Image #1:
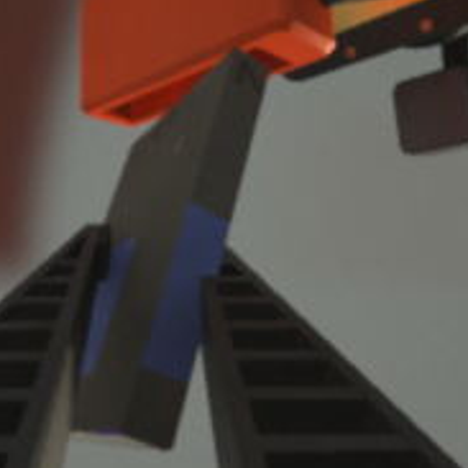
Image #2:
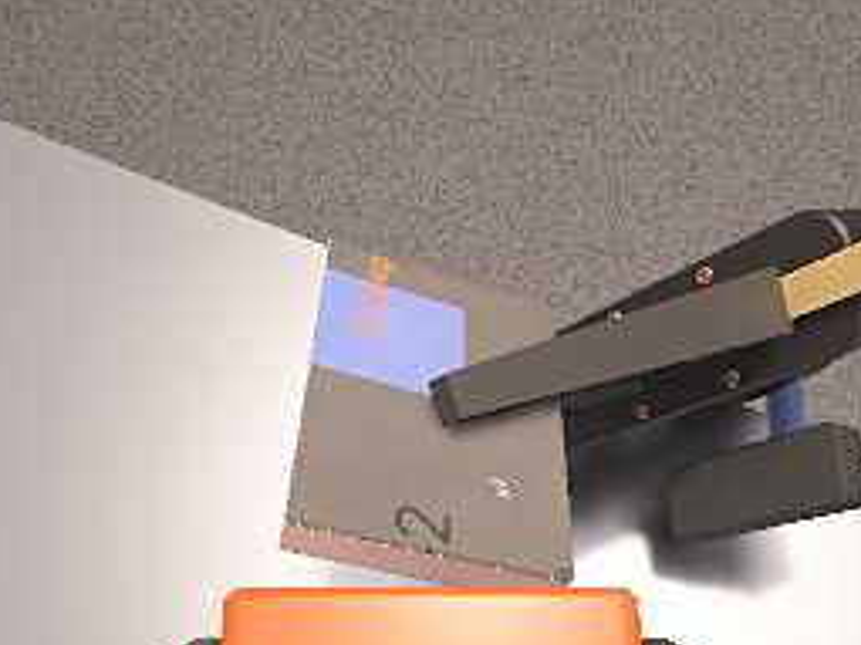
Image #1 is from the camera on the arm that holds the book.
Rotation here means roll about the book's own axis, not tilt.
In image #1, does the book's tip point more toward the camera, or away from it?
away
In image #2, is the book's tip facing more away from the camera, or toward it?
toward
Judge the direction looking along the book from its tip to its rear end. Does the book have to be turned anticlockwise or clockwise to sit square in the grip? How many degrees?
clockwise, 27.3 degrees
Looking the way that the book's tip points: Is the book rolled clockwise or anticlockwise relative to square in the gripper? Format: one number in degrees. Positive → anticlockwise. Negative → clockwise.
-27.3
